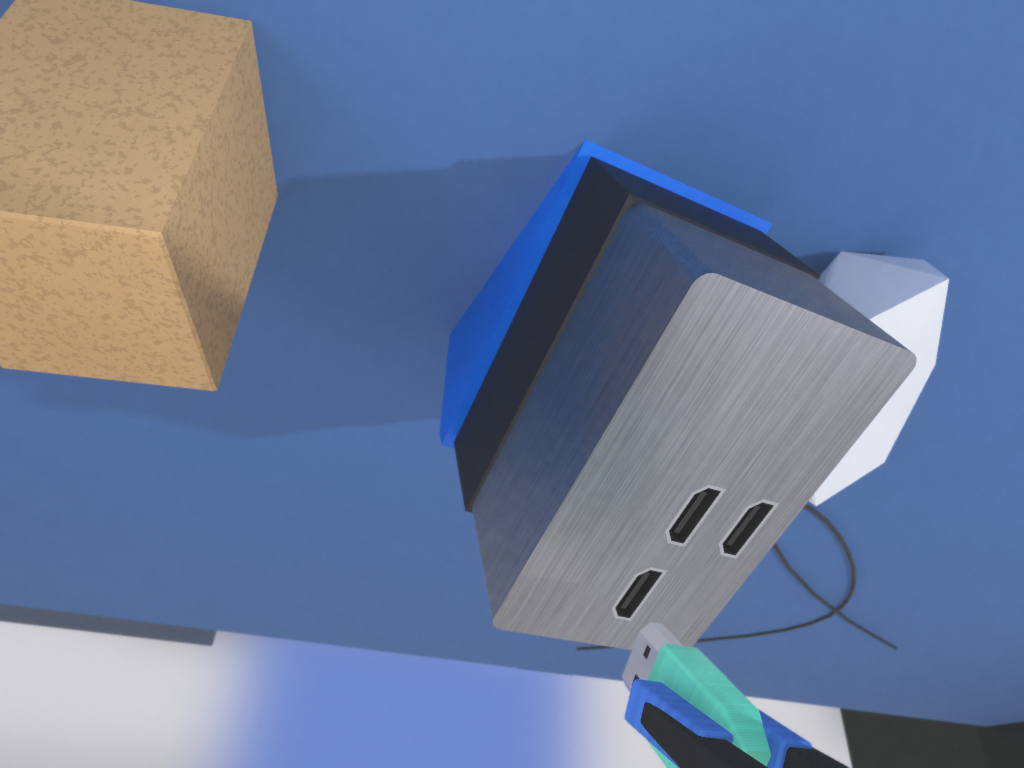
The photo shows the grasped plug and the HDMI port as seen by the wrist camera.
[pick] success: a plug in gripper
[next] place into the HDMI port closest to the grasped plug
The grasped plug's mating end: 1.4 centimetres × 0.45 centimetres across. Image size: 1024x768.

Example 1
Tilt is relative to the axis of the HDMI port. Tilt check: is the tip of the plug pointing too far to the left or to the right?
left
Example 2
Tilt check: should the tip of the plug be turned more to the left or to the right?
right
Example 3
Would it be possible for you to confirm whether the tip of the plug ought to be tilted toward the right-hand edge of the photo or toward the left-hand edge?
It ought to be tilted toward the right-hand edge.
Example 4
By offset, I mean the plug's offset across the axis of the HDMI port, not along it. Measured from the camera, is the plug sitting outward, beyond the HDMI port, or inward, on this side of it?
Inward
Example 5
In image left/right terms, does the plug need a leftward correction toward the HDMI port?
No
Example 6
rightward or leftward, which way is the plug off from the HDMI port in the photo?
leftward
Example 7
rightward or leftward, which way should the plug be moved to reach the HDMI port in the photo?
rightward
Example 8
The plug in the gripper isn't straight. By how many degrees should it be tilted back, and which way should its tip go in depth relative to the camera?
12.3°, tip toward the camera
